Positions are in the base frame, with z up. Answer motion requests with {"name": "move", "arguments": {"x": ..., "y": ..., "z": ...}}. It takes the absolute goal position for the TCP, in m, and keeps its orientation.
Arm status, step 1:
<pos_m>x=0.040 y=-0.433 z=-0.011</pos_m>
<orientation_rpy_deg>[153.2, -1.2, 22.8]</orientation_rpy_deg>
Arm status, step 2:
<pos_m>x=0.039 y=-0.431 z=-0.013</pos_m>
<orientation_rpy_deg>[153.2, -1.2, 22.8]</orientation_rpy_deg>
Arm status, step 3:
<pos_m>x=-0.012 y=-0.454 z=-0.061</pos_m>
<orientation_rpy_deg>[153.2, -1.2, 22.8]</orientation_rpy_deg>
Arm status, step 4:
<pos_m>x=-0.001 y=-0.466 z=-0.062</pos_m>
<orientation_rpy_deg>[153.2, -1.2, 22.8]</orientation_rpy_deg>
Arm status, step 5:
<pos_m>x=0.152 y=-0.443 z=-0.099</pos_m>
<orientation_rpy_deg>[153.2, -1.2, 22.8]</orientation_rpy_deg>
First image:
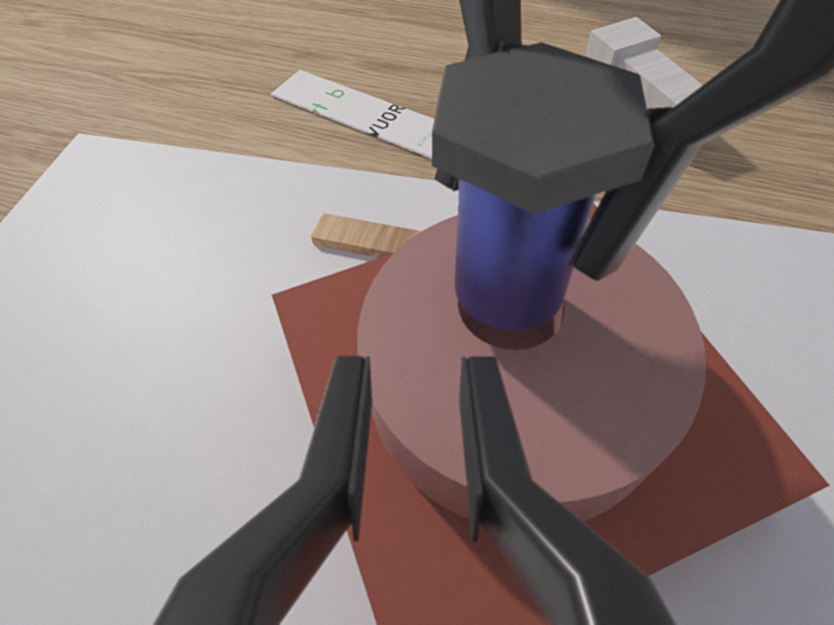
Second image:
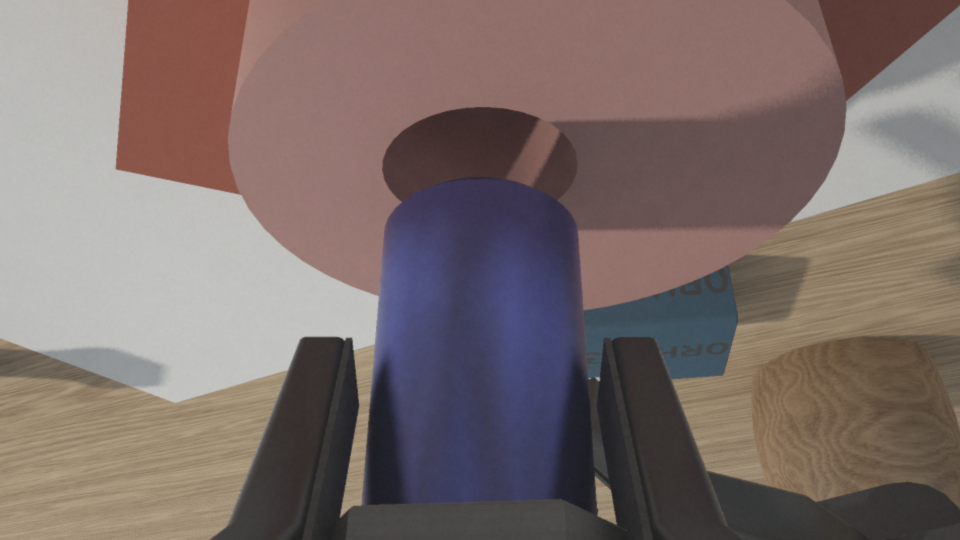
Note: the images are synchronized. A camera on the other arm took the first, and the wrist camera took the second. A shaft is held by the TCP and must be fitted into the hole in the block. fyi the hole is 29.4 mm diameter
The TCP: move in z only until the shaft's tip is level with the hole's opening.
{"name": "move", "arguments": {"x": 0.152, "y": -0.443, "z": -0.108}}
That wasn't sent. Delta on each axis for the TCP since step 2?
x=0.113 y=-0.012 z=-0.086
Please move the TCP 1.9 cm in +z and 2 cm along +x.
{"name": "move", "arguments": {"x": 0.172, "y": -0.443, "z": -0.080}}
